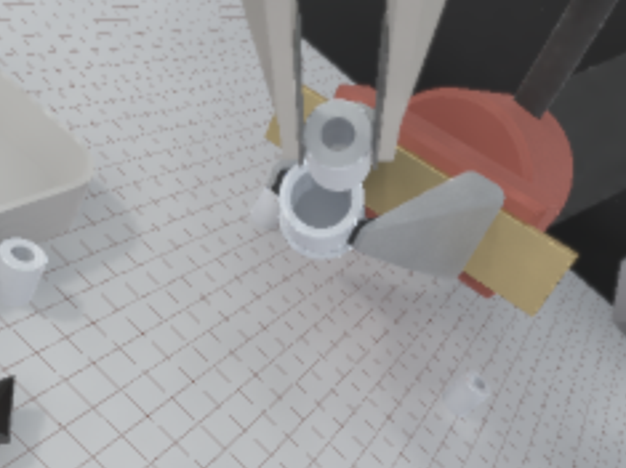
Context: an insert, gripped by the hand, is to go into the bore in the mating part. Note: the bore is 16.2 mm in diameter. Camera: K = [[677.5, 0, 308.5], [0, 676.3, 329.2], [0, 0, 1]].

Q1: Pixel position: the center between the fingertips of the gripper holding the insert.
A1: [338, 151]

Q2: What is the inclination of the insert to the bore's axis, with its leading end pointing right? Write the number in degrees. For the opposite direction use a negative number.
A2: 2

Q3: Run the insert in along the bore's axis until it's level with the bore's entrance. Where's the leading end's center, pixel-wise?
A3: [337, 191]

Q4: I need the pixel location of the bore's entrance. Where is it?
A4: [321, 196]

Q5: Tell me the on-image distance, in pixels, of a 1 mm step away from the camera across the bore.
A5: 3.8

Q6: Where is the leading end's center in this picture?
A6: [339, 159]

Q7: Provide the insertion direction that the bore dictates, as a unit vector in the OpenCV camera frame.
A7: [0.03, 0.07, 1.00]

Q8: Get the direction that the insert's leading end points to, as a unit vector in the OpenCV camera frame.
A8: [0.06, 0.05, 1.00]

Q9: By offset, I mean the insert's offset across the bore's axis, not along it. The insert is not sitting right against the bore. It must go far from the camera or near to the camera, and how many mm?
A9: Near to the camera, by 1 mm.

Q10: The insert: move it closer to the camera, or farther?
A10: Closer

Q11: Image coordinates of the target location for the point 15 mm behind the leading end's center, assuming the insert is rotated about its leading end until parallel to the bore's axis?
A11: [340, 135]
